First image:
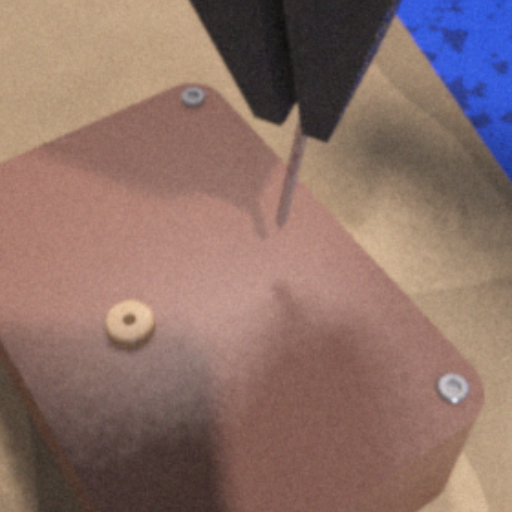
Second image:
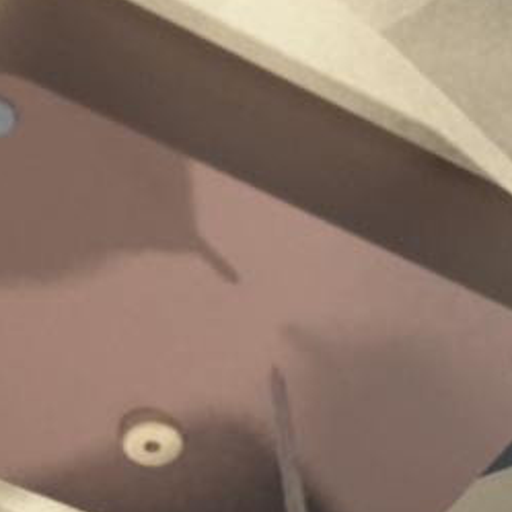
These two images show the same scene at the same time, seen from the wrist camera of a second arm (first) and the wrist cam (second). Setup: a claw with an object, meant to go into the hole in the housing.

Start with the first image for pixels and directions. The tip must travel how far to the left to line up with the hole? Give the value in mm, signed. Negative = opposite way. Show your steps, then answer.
Tip at x=279, y=229, hole at x=129, y=319
Gap along the axis ≈ 7.5 mm
Pushed straight in, it lands at x=277, y=257
Its miss has a component of 151.5 px to the right
Scale that way ≈ 6.16 px/mm
Offset = 151.5 / 6.16 = 24.6 mm
So: 24.6
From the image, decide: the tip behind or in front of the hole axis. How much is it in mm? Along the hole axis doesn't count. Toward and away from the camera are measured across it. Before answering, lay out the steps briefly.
The first image: tip at x=279, y=229, hole at x=129, y=319
The second image: tip at x=274, y=365, hole at x=152, y=446
Let g be the gap along the axis, d the offset away from the first image's camera, and s the offset to the right in the first image
s ≈ 24.6 mm
In the first image it looks 9.4 mm out along the axis: 0.54 g + 0.83 d - 0.13 s = 9.4
In the second image it looks -9.8 mm out along the axis: 0.75 g - 0.53 d - 0.4 s = -9.8
Solving: g = 7.4 mm, d = 10.4 mm
So: Behind, 10.4 mm
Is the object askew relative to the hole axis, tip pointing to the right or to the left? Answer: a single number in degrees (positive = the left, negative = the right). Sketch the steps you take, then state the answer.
Tip at x=279, y=229
20 mm back along its center line: x=299, y=141
If it were straight, that would be at x=283, y=143
The difference has a component of 16.3 px to the right
At about 6.97 px/mm, that's 16.3 / 6.97 = 2.3 mm
Its rear end leans asin(2.3 / 20) = 7° that way, so its tip points to the left
So: 7
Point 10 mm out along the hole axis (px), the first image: x=122, y=283
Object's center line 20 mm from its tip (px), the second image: x=295, y=501
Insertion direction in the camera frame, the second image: [0.00, -0.42, 0.91]
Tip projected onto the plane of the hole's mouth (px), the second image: x=273, y=319
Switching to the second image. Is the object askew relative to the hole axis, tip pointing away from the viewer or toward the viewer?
Away
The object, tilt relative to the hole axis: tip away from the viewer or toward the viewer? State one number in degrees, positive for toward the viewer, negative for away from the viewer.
-5
